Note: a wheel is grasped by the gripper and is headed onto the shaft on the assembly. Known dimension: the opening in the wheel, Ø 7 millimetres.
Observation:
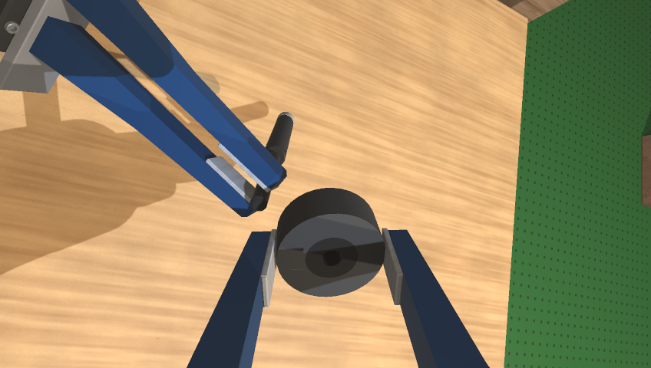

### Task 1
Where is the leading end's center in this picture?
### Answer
[326, 228]
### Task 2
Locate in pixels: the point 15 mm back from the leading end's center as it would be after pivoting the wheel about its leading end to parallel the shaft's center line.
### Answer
[327, 251]
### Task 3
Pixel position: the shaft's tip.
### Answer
[258, 205]
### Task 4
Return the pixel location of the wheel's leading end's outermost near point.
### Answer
[335, 186]
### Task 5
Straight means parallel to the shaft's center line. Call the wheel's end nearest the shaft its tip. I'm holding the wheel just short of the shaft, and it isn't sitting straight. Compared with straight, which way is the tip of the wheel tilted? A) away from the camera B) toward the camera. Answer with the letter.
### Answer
B
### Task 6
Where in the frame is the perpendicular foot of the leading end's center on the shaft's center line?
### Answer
[255, 212]
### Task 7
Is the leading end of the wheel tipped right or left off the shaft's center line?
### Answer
left
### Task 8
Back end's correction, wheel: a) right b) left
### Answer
b
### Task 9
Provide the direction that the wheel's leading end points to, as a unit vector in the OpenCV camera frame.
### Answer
[-0.11, -0.51, 0.85]
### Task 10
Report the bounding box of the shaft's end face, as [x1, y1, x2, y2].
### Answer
[252, 200, 263, 209]
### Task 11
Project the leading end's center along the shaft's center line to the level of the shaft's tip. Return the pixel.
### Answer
[326, 221]
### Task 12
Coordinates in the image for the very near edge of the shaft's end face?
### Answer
[258, 200]
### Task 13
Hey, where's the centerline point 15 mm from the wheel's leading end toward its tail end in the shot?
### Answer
[331, 255]
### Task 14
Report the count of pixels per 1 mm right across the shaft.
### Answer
2.6
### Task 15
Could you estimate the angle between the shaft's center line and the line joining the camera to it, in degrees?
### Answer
28°
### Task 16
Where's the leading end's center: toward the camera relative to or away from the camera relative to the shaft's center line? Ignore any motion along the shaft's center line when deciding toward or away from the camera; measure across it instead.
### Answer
away
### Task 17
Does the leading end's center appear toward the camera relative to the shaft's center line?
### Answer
no
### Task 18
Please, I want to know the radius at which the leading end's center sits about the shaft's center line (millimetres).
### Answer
27.1 mm
